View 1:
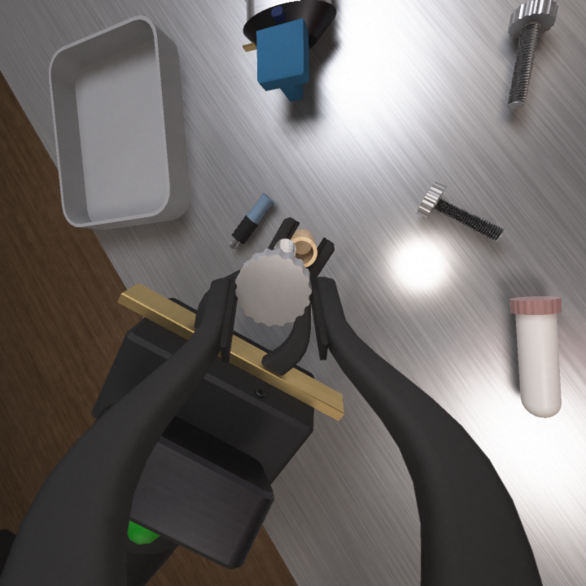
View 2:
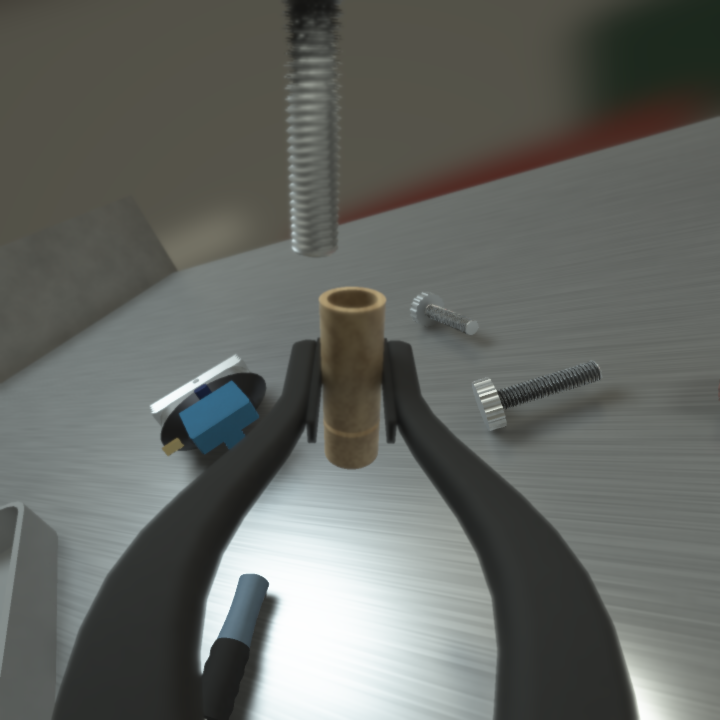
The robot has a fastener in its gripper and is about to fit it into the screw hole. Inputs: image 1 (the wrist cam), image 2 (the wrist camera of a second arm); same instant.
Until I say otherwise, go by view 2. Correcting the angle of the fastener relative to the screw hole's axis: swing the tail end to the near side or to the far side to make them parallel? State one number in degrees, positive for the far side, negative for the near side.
6
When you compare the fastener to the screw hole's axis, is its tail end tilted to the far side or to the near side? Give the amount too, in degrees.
6 deg to the near side
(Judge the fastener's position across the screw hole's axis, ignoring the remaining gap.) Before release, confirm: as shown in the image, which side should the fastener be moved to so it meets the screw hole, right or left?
Right
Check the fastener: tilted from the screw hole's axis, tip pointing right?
no
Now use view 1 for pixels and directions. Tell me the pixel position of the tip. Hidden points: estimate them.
[285, 249]
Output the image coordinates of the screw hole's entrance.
[301, 252]
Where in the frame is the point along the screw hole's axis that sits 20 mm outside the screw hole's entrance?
[301, 261]
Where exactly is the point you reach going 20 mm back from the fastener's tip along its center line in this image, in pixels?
[280, 265]
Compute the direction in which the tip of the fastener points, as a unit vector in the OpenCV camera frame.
[0.05, -0.37, 0.93]
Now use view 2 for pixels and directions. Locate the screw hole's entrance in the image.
[352, 298]
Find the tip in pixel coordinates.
[314, 249]
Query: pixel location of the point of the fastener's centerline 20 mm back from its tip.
[313, 112]
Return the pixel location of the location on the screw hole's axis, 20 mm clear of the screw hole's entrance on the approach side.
[353, 180]
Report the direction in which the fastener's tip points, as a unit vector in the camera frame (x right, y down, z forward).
[-0.06, 0.80, 0.59]
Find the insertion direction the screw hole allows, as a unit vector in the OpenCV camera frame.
[-0.02, 0.87, 0.50]
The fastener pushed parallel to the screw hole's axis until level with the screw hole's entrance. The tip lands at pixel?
[316, 299]
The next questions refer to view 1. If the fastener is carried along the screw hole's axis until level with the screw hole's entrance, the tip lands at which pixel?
[286, 245]
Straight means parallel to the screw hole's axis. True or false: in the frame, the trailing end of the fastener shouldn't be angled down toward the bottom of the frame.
True
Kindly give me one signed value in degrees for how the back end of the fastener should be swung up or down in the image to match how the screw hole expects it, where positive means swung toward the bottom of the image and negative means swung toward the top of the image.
-7°
